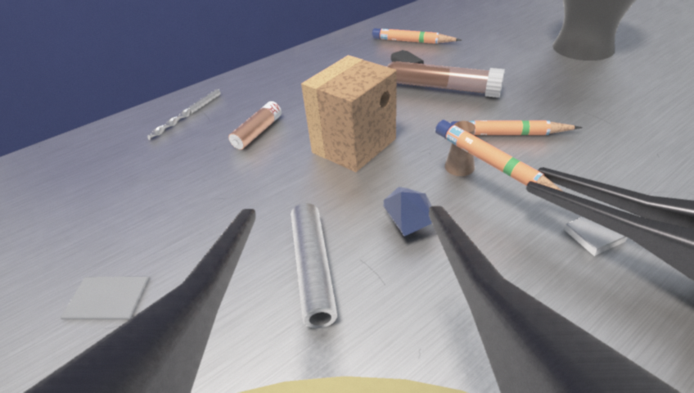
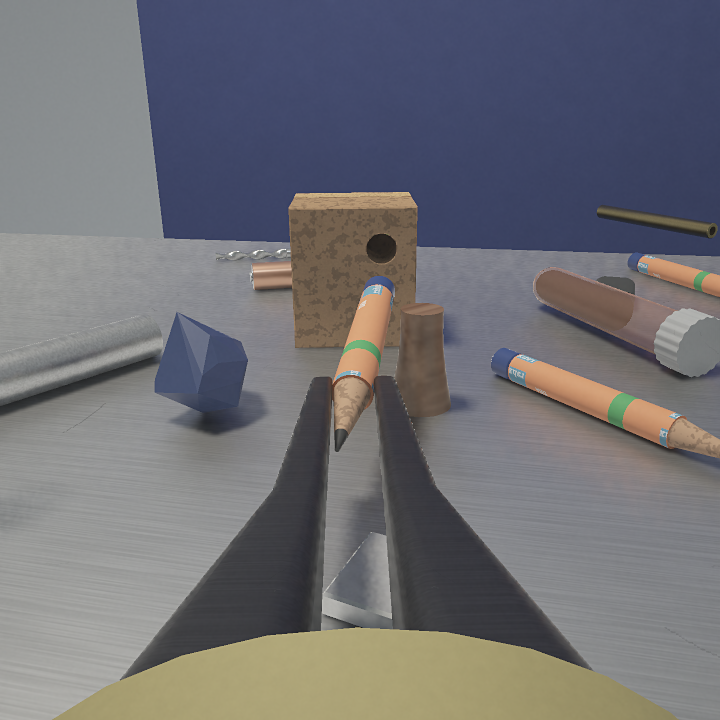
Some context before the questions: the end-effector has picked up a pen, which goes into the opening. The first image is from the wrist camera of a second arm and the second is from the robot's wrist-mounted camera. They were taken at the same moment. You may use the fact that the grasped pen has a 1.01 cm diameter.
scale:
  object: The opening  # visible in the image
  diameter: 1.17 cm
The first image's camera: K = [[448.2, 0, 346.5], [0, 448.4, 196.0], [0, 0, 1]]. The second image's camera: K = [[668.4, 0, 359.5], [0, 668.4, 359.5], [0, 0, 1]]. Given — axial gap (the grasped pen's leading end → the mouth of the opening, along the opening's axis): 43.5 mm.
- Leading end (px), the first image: (439, 126)
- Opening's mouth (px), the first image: (385, 99)
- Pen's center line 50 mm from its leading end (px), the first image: (508, 165)
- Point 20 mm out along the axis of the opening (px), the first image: (410, 107)
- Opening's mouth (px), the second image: (381, 248)
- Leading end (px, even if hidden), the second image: (379, 289)
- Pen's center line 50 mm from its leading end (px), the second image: (361, 357)
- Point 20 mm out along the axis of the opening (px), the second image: (384, 260)
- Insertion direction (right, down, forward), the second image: [-0.02, -0.36, 0.93]
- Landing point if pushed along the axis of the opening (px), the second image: (375, 259)
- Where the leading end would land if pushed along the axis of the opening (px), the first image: (383, 106)
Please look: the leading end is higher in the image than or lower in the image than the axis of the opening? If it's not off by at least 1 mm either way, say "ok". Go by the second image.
Lower
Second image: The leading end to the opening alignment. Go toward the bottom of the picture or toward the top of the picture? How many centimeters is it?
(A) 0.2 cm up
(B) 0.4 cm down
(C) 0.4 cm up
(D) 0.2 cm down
C
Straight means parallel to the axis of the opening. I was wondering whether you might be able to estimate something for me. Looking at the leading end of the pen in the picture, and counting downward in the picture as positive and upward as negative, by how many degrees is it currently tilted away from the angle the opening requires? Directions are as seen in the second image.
-5°
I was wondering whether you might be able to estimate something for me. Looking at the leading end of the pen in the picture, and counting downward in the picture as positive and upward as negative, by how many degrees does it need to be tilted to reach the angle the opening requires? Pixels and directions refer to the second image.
+5°
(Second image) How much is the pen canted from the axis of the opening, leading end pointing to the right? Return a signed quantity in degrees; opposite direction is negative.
8
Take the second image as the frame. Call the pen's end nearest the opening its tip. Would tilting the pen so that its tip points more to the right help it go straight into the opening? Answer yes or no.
no
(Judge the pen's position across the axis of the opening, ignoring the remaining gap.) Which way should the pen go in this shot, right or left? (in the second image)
It should go right.
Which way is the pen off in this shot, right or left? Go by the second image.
It's off to the left.
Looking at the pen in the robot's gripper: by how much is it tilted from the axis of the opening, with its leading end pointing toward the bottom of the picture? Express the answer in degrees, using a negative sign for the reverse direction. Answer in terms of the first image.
-9
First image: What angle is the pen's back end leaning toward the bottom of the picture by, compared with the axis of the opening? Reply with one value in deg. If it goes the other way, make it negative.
9
